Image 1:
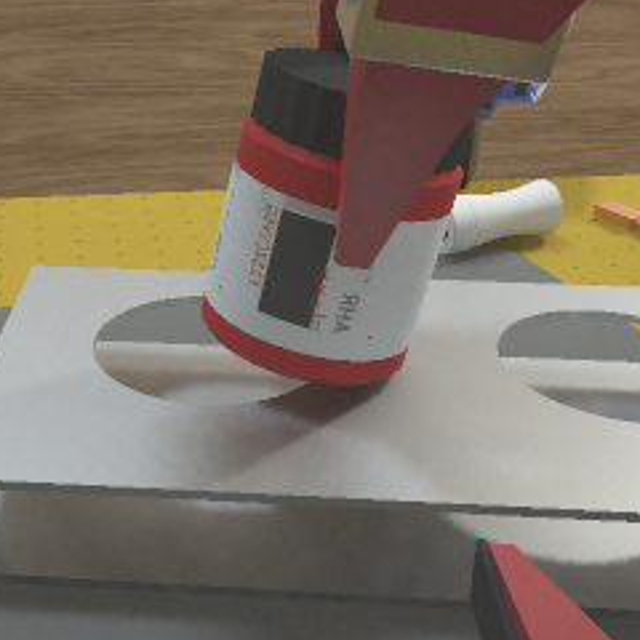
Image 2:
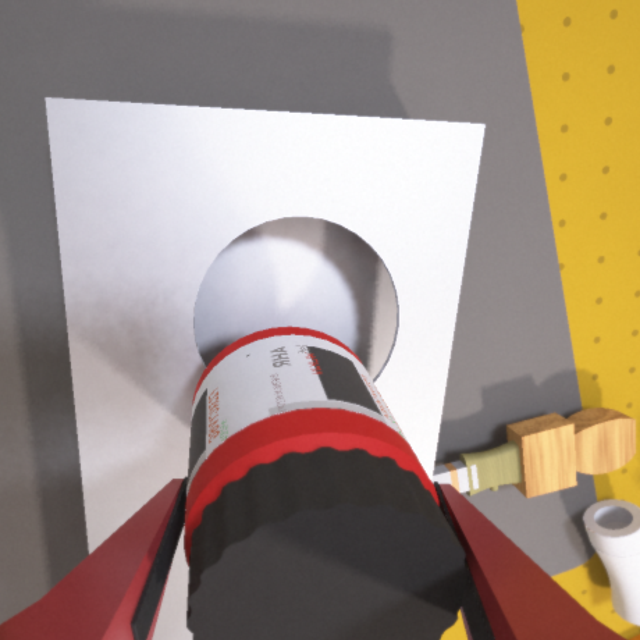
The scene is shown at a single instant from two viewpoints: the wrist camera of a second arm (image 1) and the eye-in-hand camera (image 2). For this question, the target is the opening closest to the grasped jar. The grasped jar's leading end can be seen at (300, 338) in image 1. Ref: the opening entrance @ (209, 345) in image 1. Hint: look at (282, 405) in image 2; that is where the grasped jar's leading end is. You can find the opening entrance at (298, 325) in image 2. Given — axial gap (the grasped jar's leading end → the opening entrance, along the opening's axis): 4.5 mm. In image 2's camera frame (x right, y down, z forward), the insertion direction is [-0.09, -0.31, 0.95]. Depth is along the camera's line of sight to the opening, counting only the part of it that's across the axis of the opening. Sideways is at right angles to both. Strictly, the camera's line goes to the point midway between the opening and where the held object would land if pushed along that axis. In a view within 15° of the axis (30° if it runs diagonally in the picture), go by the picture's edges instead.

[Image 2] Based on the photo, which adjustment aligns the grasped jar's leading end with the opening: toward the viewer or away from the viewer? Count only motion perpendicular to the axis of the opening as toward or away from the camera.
Toward
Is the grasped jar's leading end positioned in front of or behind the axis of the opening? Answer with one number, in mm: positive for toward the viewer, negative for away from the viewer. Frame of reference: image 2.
-16.6
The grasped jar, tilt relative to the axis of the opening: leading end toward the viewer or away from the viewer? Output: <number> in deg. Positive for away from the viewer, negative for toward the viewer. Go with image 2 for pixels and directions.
-11
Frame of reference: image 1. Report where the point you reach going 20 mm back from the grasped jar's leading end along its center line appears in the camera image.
(323, 253)
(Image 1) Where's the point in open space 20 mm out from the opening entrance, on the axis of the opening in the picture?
(211, 262)
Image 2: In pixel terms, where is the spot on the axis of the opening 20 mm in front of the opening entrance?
(310, 345)
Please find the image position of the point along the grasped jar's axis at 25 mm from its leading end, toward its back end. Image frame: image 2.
(298, 470)
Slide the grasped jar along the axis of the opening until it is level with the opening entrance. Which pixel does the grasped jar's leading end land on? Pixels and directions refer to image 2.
(280, 399)
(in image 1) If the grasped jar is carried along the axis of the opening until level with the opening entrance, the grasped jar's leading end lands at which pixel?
(298, 356)
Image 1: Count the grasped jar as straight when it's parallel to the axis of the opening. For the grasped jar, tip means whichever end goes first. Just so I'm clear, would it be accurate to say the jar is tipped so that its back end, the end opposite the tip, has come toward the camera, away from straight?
No
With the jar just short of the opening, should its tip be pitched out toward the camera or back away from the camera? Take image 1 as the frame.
Back away from the camera
